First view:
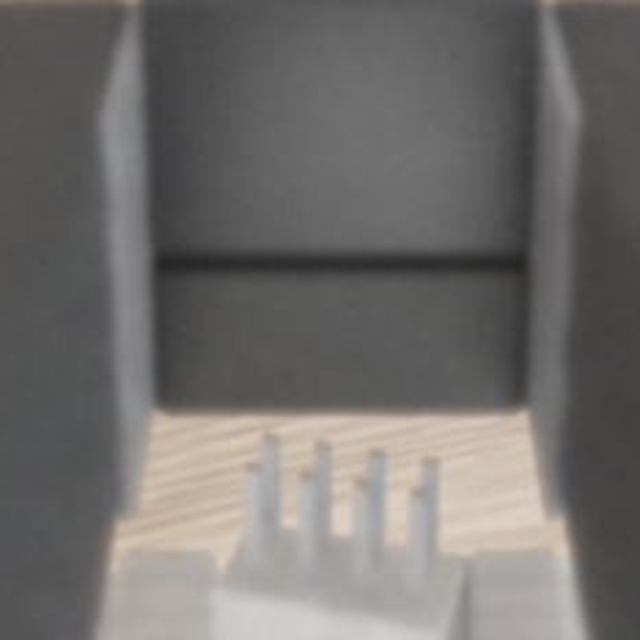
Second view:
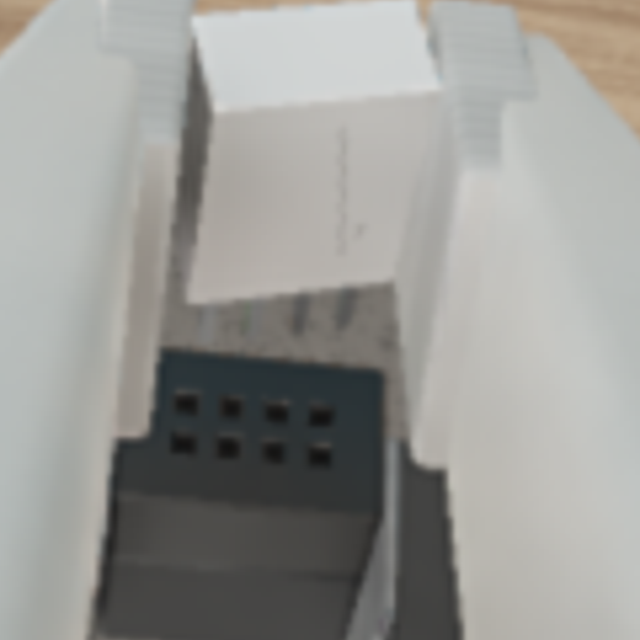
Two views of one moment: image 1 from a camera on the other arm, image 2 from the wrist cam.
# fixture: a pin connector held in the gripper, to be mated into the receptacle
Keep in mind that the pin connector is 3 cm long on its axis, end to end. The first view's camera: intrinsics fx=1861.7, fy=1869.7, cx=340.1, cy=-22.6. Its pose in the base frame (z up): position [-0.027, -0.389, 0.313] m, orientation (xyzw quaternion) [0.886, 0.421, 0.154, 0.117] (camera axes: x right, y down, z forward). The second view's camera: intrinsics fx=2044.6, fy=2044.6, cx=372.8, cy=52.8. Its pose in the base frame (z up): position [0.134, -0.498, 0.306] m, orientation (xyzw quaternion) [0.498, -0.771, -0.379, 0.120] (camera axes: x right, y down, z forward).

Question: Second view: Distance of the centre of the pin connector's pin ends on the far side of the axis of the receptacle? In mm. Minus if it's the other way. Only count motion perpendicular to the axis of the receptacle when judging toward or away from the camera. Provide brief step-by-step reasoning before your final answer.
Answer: The second view: tip at [268, 310], receptacle at [253, 428]
The first view: tip at [342, 464], receptacle at [340, 355]
Let g be the gap along the axis, d the offset away from the second view's camera, and s the offset to the right in the second view
s ≈ -0.5 mm
In the second view it looks 8.8 mm out along the axis: 0.52 g + 0.86 d = 8.8
In the first view it looks 6.6 mm out along the axis: 0.87 g - 0.5 d + 0.05 s = 6.6
Solving: g = 10.0 mm, d = 4.2 mm
Final answer: 4.2

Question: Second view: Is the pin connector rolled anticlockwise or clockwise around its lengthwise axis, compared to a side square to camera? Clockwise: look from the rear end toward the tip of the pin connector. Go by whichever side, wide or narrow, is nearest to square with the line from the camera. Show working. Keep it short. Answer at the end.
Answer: Across its tip, its midline runs from [192, 319] to [343, 301]
Square to the camera, that would run from [192, 296] to [344, 324]
So it's rolled about 21° anticlockwise
Final answer: Anticlockwise

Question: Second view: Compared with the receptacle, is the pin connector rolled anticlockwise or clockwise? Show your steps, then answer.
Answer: Across its tip, its midline runs from [192, 319] to [343, 301]
Matched to the receptacle, that would run from [191, 302] to [345, 317]
So it's rolled about 15° anticlockwise
Final answer: Anticlockwise

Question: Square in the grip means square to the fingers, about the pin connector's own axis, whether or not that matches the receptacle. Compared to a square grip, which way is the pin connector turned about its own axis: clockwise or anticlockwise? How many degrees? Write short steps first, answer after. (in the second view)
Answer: Across its tip, its midline runs from [192, 319] to [343, 301]
Square in the fingers, that would run from [191, 302] to [345, 317]
So it's rolled about 15° anticlockwise
Final answer: 15° anticlockwise
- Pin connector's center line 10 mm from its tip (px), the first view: [342, 599]
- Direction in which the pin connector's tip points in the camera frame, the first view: [0.00, -0.95, -0.32]
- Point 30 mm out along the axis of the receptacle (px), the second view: [298, 195]
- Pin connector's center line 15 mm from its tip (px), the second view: [291, 189]
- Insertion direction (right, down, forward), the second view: [-0.14, 0.65, 0.74]
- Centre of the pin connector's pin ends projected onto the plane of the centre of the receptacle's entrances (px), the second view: [255, 381]
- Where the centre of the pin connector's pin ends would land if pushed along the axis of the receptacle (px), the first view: [342, 319]

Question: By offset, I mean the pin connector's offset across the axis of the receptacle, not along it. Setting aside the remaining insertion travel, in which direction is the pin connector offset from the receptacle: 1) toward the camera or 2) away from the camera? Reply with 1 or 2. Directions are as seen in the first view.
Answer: 2
